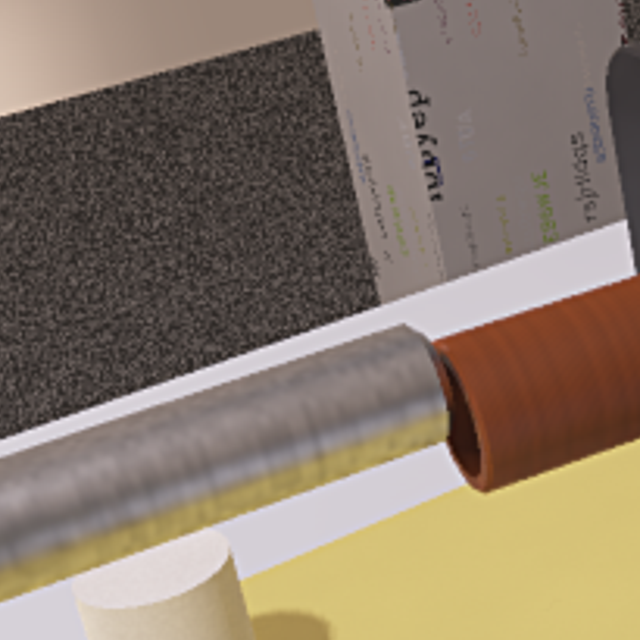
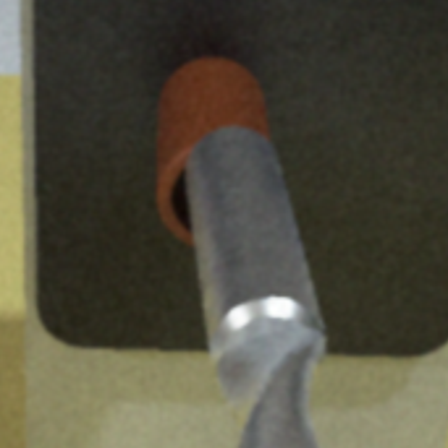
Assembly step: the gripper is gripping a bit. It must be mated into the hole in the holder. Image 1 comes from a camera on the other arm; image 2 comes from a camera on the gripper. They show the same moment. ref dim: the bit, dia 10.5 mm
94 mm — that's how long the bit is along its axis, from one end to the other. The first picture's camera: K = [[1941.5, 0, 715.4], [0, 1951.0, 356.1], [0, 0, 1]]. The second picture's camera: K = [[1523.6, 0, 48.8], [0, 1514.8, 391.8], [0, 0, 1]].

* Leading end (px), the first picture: (432, 379)
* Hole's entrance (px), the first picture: (455, 418)
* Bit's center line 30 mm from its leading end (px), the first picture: (79, 502)
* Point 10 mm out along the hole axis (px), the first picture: (345, 455)
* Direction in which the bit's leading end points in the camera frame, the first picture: [0.86, -0.31, 0.41]
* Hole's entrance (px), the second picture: (217, 197)
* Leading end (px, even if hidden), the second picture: (231, 166)
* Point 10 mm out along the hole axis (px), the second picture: (219, 235)
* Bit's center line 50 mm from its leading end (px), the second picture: (278, 399)
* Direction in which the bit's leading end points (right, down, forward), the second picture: [0.02, -0.53, 0.85]
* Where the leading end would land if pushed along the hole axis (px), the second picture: (230, 160)
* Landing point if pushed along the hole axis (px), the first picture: (450, 373)

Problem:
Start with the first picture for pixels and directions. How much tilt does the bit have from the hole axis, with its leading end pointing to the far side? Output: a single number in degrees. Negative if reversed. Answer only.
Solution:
+2

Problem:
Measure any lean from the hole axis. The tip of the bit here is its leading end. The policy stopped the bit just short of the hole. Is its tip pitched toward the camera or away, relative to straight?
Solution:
Its tip is pitched away from the camera.

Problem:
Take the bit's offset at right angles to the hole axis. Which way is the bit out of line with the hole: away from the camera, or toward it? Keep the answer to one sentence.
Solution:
It is out of line toward the camera.

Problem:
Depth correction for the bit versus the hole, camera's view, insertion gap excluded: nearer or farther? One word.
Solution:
farther

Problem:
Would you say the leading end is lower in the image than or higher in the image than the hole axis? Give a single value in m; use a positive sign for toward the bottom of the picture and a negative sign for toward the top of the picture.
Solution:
-0.004

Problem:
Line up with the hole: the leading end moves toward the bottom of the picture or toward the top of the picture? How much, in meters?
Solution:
Down, 0.004 m
